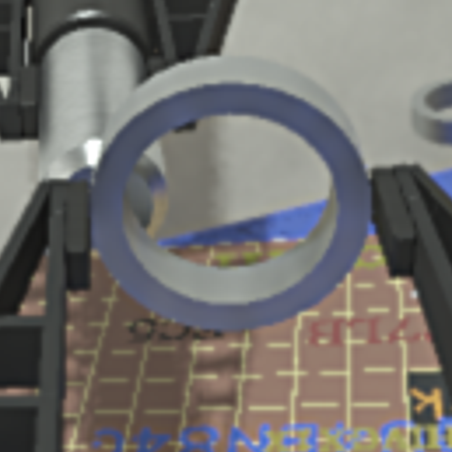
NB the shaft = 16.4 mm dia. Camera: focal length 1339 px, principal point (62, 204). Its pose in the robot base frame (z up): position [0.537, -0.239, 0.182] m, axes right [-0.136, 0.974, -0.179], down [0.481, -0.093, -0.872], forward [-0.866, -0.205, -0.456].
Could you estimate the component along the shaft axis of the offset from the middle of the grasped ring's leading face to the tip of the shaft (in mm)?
4.4 mm
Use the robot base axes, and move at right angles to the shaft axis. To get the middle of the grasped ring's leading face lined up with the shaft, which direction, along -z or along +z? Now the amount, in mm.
-z, 3.3 mm
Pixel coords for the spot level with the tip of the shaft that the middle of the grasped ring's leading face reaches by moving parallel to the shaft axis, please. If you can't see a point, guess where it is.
(223, 163)
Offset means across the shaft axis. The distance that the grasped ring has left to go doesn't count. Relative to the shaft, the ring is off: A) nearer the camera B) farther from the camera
A
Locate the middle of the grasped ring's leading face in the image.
(227, 179)
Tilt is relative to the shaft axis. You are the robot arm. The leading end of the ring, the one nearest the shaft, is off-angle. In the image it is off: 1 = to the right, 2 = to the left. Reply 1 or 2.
1
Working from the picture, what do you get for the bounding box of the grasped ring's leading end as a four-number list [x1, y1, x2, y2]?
[94, 55, 363, 293]
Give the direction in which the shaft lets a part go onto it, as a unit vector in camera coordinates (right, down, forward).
[-0.01, -0.46, 0.89]
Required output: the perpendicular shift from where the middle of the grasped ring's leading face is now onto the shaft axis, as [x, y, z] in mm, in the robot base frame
[2.3, -15.1, -3.3]
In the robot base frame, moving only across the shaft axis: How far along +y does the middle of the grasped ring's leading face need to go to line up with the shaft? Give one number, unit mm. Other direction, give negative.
-15.1
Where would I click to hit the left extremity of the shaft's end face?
(55, 216)
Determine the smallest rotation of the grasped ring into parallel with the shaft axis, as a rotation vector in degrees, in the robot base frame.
[0, 1, 6]
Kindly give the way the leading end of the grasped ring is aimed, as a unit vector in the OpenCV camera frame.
[0.09, -0.46, 0.88]
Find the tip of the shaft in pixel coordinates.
(103, 207)
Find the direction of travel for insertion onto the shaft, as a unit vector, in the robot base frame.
[-0.99, -0.15, 0.00]
